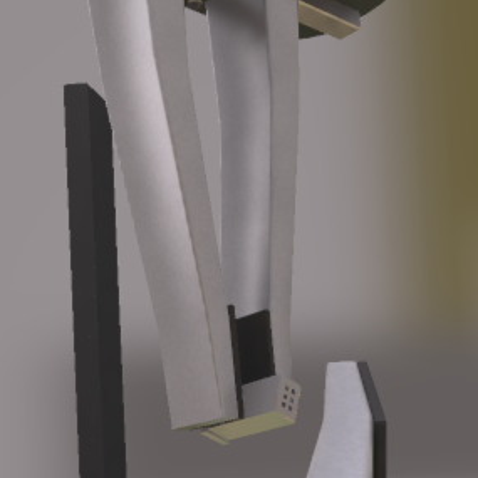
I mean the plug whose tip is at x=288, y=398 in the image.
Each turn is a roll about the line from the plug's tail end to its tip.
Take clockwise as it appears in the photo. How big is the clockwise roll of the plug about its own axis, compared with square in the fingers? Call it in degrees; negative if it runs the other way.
23

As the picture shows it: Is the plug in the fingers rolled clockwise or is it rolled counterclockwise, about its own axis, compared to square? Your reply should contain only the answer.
clockwise
